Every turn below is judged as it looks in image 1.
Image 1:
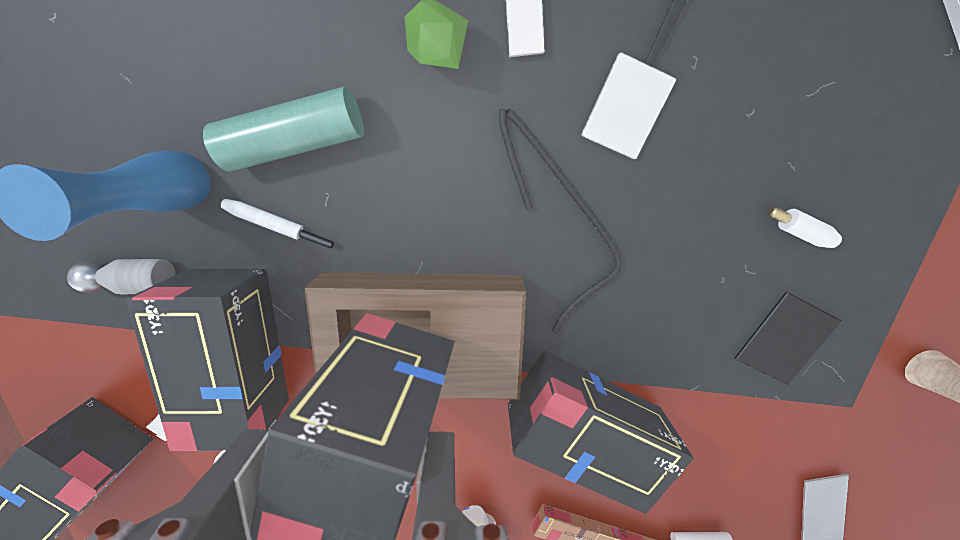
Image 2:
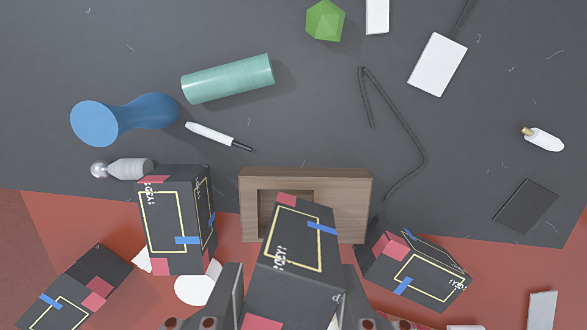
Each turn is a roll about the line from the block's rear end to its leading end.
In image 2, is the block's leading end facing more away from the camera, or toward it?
away
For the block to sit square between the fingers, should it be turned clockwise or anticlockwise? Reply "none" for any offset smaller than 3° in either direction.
anticlockwise
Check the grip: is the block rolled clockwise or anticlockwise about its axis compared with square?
clockwise
